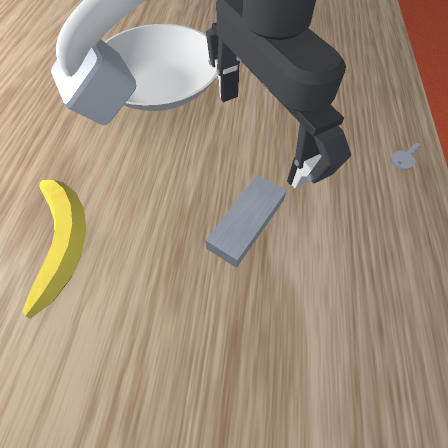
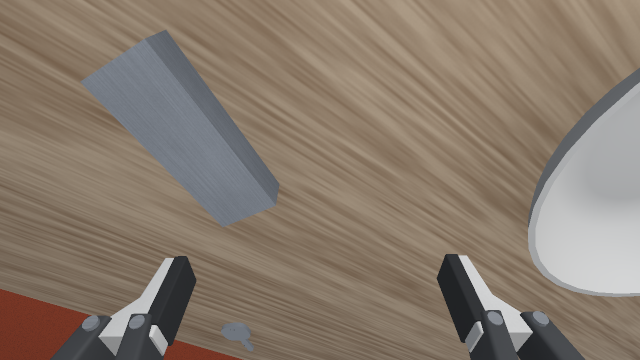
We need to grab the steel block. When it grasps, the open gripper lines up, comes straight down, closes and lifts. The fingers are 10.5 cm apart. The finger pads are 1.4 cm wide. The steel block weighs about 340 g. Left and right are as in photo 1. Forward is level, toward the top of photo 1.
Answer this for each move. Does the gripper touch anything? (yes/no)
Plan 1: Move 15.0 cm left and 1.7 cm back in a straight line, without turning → no
